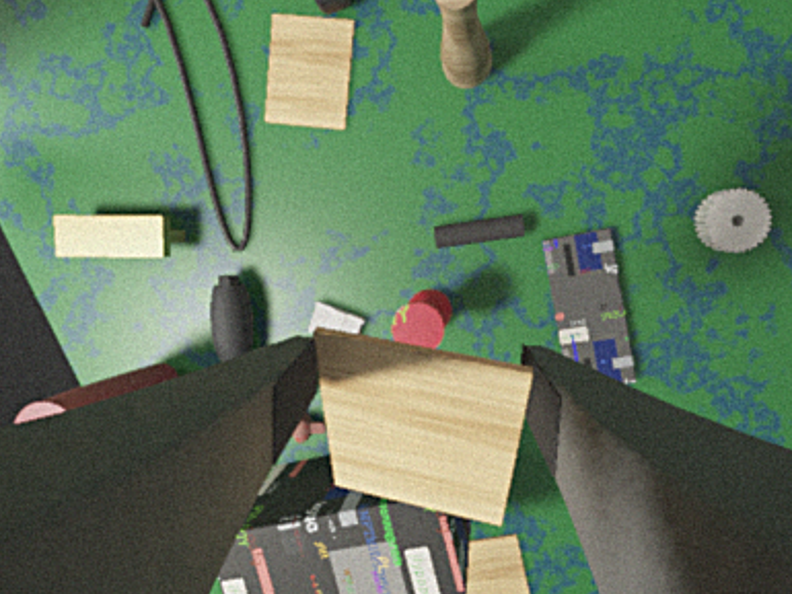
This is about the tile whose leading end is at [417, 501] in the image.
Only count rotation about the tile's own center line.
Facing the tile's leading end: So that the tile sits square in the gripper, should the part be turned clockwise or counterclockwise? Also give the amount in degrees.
clockwise, 13°

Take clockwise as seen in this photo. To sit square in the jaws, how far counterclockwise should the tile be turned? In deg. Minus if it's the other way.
13

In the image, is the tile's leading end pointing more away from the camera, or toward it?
away

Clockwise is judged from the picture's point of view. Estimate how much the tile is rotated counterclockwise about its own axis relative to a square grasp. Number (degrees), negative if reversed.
-13
